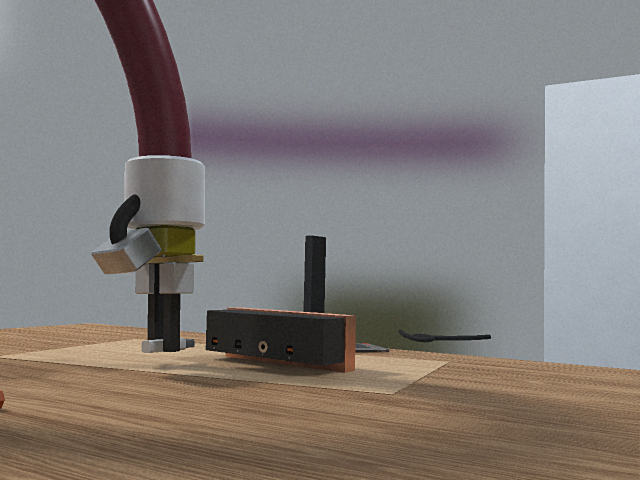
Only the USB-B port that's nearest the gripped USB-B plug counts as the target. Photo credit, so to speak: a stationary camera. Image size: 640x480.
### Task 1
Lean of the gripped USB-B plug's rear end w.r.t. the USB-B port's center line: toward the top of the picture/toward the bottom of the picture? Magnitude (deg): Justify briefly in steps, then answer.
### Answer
Tip at x=192, y=342
50 mm back along its center line: x=147, y=346
If it were straight, that would be at x=147, y=346
The difference has a component of 0.0 px toward the top of the picture
At about 1.17 px/mm, that's 0.0 / 1.17 = 0.0 mm
Its rear end leans asin(0.0 / 50) = 0° that way
=> 0°
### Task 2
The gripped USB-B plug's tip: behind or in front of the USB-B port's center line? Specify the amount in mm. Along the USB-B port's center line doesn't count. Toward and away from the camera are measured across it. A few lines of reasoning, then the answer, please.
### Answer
Tip at x=192, y=342, USB-B port at x=214, y=341
Gap along the axis ≈ 27.2 mm
Pushed straight in, it lands at x=213, y=341
Its miss has a component of 0.8 px away from the viewer
Scale that way ≈ 0.72 px/mm
Offset = 0.8 / 0.72 = 1.1 mm
=> 1.1 mm behind
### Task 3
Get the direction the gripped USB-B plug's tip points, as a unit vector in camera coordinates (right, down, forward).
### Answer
[0.61, 0.06, 0.79]
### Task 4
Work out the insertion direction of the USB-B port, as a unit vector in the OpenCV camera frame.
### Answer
[0.61, 0.06, 0.79]
